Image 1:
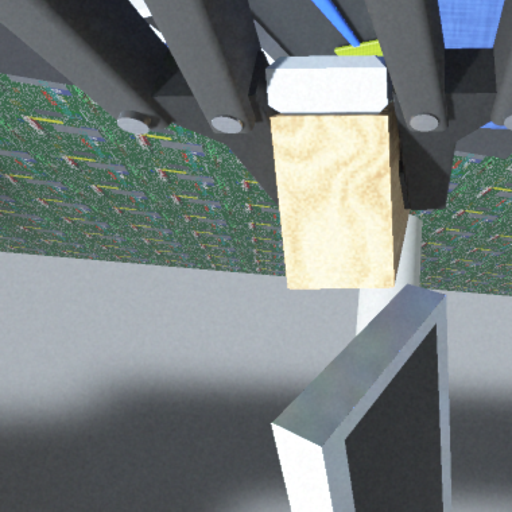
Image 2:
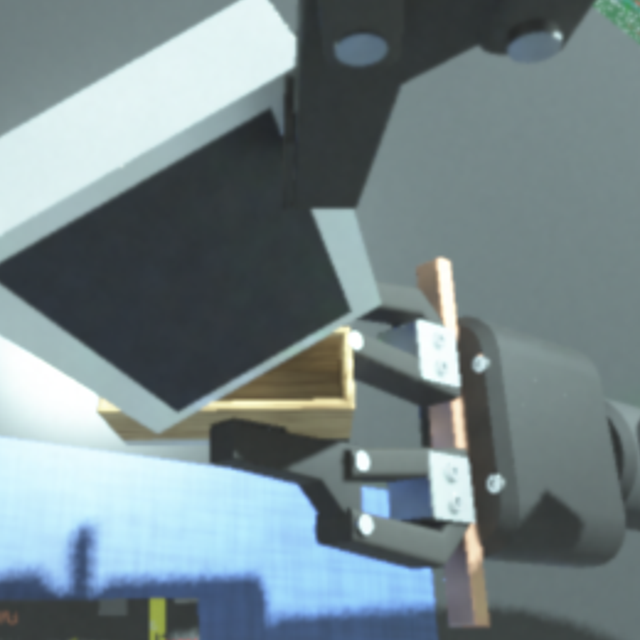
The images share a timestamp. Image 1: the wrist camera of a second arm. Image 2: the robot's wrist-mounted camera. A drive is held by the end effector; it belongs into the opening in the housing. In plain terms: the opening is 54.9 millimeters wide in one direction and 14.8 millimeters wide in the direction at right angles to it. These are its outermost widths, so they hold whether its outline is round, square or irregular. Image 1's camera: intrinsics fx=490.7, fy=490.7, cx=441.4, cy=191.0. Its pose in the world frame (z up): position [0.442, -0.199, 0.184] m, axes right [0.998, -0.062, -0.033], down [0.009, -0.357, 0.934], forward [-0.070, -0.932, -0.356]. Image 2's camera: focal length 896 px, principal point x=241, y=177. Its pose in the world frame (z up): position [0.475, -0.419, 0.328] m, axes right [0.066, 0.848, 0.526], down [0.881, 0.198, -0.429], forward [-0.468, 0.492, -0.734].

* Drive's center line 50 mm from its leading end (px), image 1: x=387, y=489
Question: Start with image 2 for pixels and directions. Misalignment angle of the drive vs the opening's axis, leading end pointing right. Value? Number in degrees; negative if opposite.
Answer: 9
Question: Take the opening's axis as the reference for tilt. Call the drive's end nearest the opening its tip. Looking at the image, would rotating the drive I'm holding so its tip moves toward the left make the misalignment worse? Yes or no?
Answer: No
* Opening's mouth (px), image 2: x=224, y=369
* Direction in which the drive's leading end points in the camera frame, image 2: [0.23, 0.44, 0.87]
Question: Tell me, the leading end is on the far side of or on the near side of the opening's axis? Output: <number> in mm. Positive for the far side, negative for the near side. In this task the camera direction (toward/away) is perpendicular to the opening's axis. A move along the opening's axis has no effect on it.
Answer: -4.2
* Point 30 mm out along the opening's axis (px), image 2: x=210, y=328
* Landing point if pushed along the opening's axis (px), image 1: x=367, y=247
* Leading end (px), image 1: x=373, y=348
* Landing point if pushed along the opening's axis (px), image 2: x=263, y=376
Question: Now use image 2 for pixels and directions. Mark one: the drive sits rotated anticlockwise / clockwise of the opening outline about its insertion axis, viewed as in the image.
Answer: anticlockwise
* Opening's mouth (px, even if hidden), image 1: x=365, y=232
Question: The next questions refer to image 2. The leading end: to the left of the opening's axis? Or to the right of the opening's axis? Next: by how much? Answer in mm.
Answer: Right, 8.4 mm
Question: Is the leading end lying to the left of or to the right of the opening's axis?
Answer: Right
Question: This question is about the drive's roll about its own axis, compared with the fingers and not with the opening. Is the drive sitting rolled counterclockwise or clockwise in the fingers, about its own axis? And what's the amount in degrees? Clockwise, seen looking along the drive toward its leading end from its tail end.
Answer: Counterclockwise, 27 deg
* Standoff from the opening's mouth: 25.6 mm
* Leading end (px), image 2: x=256, y=343
